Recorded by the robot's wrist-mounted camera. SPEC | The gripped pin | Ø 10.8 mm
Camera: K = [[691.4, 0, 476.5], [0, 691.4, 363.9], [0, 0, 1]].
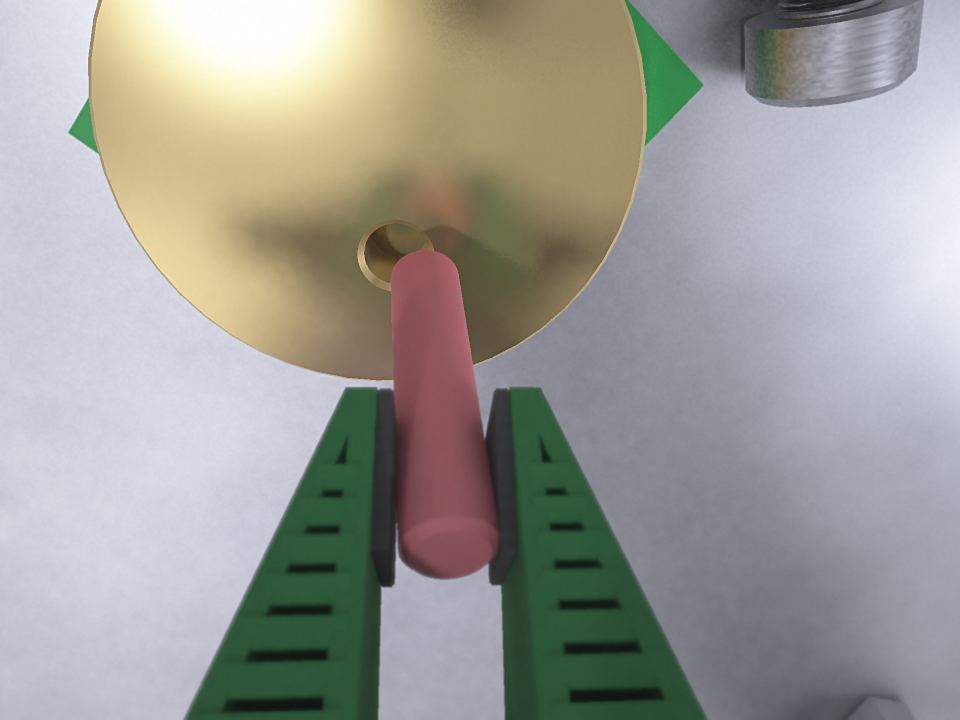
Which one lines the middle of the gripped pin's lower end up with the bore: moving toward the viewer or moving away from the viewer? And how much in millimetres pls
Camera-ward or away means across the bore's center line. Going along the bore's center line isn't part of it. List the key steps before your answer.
Tip at (424, 275), bore at (396, 256)
Gap along the axis ≈ 9.2 mm
Pushed straight in, it lands at (424, 254)
Its miss has a component of 5.0 px toward the viewer
Scale that way ≈ 5.46 px/mm
Offset = 5.0 / 5.46 = 0.9 mm
So: 0.9 mm away
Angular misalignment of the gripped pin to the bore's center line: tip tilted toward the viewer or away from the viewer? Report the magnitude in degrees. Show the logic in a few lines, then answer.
If it were straight, the gripped pin would be seen about 23° from end-on
It's seen about 34° from end-on
Its back end leans 34 - 23 = 11° away from the viewer, so its tip points toward the viewer
So: 11 deg toward
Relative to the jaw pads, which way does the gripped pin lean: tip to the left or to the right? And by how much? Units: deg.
3 deg left
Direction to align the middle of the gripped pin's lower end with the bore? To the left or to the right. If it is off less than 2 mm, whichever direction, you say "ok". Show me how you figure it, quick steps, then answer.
Tip at (424, 275), bore at (396, 256)
Gap along the axis ≈ 9.2 mm
Pushed straight in, it lands at (424, 254)
Its miss has a component of 28.5 px to the right
Scale that way ≈ 5.85 px/mm
Offset = 28.5 / 5.85 = 4.9 mm
So: left
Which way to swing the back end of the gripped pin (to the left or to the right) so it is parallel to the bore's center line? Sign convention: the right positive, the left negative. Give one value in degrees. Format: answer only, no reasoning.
-4
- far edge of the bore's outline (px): (394, 286)
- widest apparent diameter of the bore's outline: 65 px
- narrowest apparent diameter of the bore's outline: 60 px
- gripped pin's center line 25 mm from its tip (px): (434, 380)
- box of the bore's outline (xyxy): [363, 225, 428, 286]
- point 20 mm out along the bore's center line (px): (390, 308)
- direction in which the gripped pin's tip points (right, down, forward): [-0.11, -0.65, 0.75]
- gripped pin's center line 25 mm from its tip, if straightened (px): (422, 352)
